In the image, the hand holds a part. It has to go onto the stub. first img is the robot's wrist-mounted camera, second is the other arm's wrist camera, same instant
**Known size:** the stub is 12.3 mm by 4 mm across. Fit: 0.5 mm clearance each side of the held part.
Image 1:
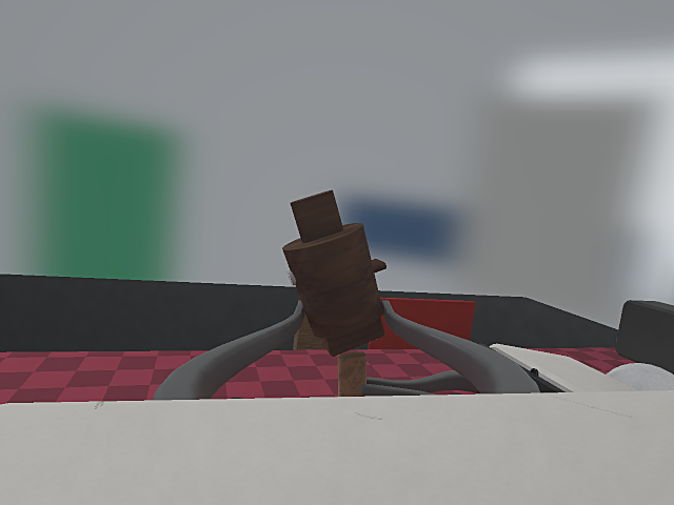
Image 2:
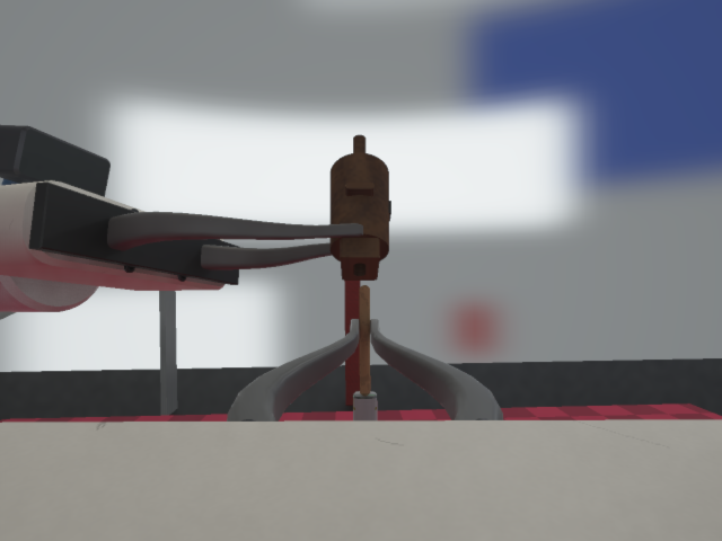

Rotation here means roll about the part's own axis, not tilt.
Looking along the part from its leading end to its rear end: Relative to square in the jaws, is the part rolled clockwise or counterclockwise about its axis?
clockwise
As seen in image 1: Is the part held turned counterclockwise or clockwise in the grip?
counterclockwise
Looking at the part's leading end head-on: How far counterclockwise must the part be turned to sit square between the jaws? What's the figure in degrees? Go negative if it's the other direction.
18.0
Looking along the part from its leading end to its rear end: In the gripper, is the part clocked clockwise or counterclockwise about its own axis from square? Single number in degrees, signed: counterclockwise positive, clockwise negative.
-18.0
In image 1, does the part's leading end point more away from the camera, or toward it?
away
